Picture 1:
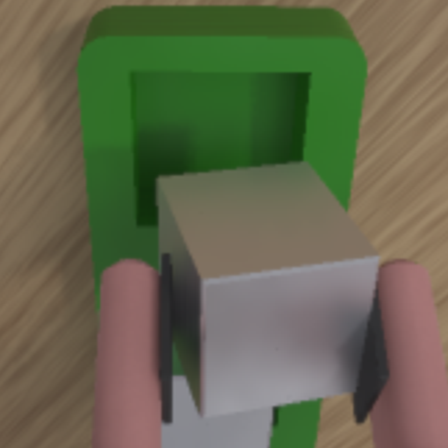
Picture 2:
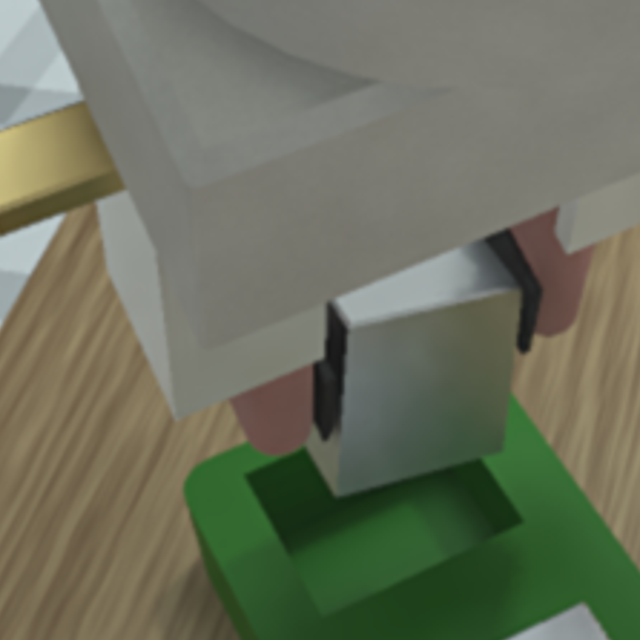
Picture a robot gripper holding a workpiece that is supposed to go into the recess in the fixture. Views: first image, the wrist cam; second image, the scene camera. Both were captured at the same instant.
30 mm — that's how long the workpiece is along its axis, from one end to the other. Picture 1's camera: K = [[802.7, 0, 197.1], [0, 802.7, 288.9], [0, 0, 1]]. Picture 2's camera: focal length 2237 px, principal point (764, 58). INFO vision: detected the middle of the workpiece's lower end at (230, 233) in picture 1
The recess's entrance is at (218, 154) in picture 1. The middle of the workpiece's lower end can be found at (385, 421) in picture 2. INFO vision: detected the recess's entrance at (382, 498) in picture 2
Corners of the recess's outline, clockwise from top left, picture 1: (129, 71), (311, 72), (296, 227), (135, 227)
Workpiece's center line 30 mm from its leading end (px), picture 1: (287, 342)
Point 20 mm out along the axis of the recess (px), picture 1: (222, 207)
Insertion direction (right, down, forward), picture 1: [-0.02, -0.59, 0.81]
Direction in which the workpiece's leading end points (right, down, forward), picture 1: [-0.24, -0.57, 0.79]
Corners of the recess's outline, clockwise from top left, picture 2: (243, 474), (435, 390), (525, 522), (323, 617)
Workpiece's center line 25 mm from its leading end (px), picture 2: (396, 281)
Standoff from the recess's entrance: 20.2 mm
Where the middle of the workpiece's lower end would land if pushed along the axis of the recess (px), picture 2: (404, 515)
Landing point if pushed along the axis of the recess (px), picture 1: (225, 178)
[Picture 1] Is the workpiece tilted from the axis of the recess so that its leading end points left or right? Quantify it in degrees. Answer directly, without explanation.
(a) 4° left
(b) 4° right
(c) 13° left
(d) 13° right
c
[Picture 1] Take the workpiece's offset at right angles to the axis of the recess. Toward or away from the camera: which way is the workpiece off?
Away from the camera
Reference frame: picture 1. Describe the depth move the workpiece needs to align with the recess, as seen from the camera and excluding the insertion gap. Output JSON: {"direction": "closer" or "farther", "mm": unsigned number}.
{"direction": "closer", "mm": 5.2}
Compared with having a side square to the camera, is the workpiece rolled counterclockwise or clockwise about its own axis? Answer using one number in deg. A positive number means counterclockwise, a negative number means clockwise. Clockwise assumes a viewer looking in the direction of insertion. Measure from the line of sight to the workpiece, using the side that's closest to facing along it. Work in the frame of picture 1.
-25
